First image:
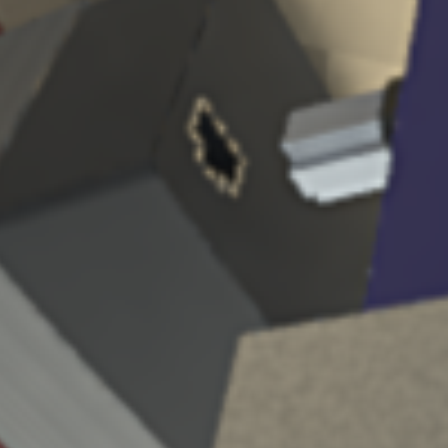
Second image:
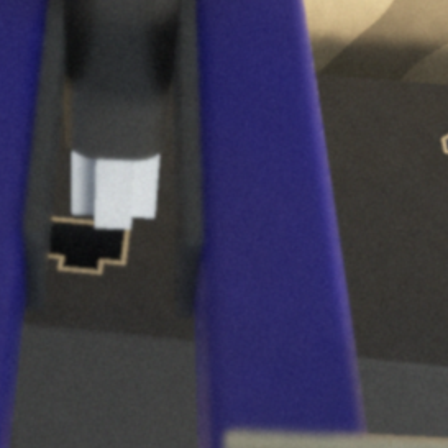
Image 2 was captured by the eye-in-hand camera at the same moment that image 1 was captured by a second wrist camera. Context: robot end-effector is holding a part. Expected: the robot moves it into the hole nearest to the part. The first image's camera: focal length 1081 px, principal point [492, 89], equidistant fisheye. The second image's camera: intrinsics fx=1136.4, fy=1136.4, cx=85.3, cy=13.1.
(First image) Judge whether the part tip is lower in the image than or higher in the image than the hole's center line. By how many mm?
lower, 5.4 mm
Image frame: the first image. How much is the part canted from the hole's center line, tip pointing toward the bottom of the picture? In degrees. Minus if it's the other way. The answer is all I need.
-3.4
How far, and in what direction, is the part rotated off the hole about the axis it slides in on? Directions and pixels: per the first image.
4.2 degrees counterclockwise
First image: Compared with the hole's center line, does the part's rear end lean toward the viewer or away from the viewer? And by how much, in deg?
toward, 3.5 degrees
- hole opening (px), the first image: [217, 146]
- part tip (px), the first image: [304, 157]
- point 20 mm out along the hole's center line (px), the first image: [339, 105]
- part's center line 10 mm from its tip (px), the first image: [367, 141]
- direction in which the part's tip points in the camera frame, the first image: [-0.93, 0.24, 0.27]
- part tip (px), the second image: [113, 198]
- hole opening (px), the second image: [84, 240]
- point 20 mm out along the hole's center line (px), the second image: [85, 144]
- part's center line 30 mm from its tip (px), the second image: [120, 45]
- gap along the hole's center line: 12.6 mm
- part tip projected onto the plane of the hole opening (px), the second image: [112, 258]
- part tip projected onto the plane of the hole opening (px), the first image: [229, 181]
